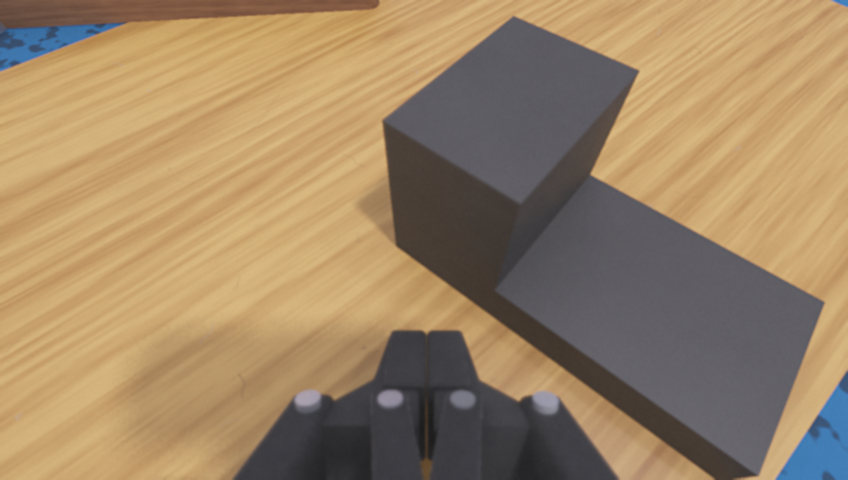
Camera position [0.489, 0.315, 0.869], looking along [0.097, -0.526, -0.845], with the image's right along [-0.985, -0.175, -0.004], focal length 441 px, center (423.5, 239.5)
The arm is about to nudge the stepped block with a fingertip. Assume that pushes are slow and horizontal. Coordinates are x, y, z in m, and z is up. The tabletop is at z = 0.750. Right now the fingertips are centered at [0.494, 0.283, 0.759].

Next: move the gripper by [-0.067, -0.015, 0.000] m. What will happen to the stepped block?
It slides, and turns counterclockwise by about 25° (seen from above).
